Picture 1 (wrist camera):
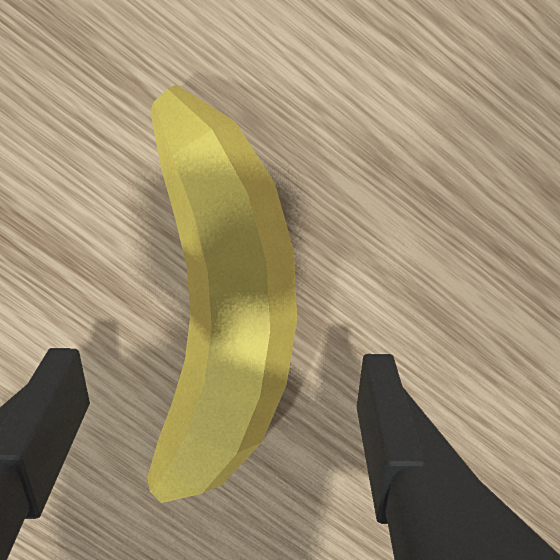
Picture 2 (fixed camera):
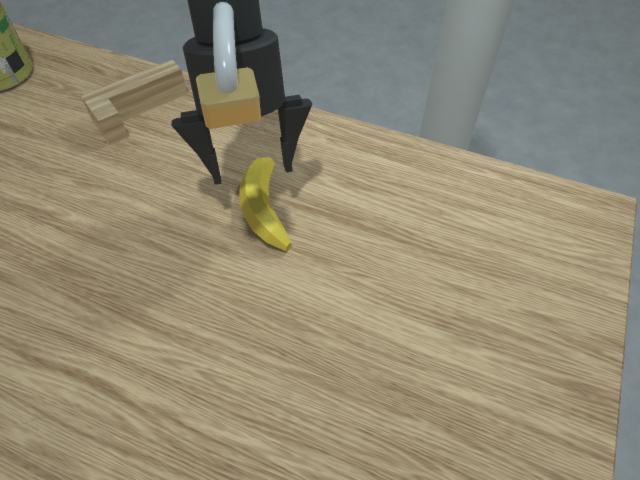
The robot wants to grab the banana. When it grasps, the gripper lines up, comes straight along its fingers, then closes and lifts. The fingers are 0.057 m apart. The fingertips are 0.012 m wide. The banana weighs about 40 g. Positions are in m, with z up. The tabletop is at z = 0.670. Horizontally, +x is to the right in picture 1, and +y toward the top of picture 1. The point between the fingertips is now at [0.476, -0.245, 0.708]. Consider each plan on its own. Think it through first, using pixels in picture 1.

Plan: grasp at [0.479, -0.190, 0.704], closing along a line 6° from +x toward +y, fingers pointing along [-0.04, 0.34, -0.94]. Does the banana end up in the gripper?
Open fingertips: [91, 123] and [376, 93]
Their height above the table: 0.034 m
Way in: clear.
Between the pads: nothing. They close 0.016 m short of it.
Answer: No.

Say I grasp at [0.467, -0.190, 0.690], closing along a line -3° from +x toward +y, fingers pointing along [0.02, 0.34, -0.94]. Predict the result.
Open fingertips: [55, 110] and [311, 123]
Their height above the table: 0.020 m
Way in: clear.
The fingers overlap it by 0.001 m from their tips.
They meet a corner or a slope.
That's too steep for friction to hold.
Answer: It slips out of the fingers as they lift.

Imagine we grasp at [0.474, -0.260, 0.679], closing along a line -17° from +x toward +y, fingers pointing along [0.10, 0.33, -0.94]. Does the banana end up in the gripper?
Open fingertips: [123, 366] and [327, 425]
Their height above the table: 0.009 m
Way in: clear.
The fingers overlap it by 0.016 m from their tips.
Width at the pads: 0.027 m
Once gripped, the pads press on it head-on.
Weight: about 40 g
Center of mass: [223, 315]
The pads can hold that.
Answer: Yes

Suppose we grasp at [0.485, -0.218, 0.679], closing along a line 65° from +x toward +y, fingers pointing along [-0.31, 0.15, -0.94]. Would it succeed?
Open fingertips: [221, 336] and [317, 133]
Their height above the table: 0.009 m
Way in: a finger hits the banana at [262, 379].
Answer: No.
